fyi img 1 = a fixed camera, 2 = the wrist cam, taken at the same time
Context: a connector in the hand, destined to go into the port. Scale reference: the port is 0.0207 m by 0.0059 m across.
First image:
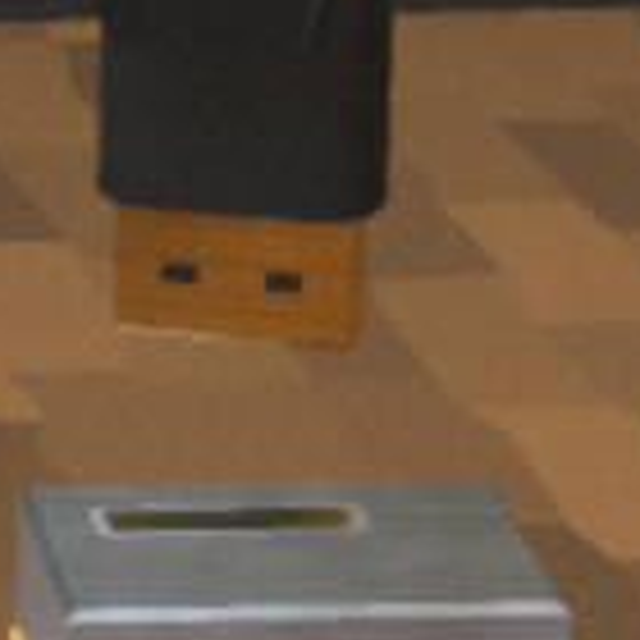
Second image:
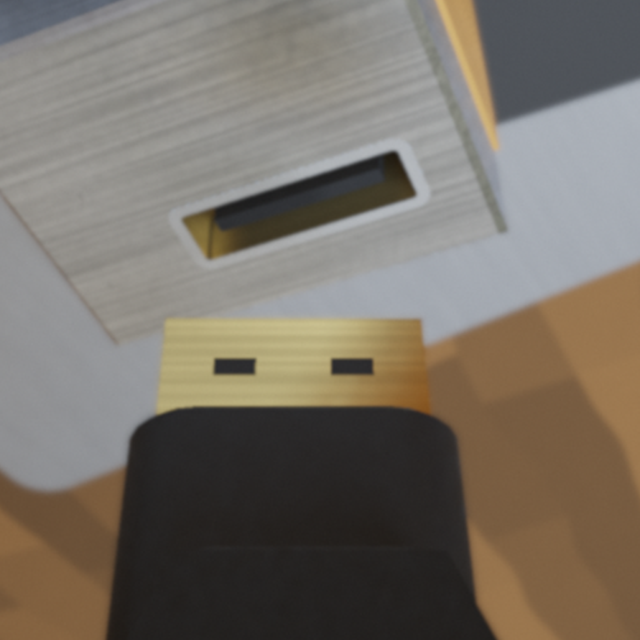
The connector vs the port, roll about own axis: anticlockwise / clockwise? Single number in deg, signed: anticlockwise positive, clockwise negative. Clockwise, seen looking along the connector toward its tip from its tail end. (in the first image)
-23
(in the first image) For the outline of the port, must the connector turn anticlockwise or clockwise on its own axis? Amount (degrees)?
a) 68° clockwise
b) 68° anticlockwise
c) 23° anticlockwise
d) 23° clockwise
c
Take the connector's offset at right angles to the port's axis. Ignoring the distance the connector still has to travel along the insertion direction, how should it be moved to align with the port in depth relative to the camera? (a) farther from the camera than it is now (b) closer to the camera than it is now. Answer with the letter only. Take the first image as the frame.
a
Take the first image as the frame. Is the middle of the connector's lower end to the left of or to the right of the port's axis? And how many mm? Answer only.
0.2 mm right
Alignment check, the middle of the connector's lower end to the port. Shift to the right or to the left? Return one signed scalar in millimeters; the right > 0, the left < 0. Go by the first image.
-0.2
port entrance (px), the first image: (230, 519)
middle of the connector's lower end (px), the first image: (238, 331)
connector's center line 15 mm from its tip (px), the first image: (243, 153)
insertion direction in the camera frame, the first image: [-0.01, 0.94, 0.33]
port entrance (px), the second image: (298, 207)
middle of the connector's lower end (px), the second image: (293, 338)
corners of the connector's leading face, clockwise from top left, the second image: (165, 315), (421, 315), (416, 359), (170, 359)
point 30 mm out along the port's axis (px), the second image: (299, 485)
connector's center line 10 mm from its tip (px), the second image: (293, 439)
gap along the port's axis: 16.5 mm
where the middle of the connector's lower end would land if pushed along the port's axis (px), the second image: (293, 200)
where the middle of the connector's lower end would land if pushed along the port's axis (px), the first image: (232, 522)
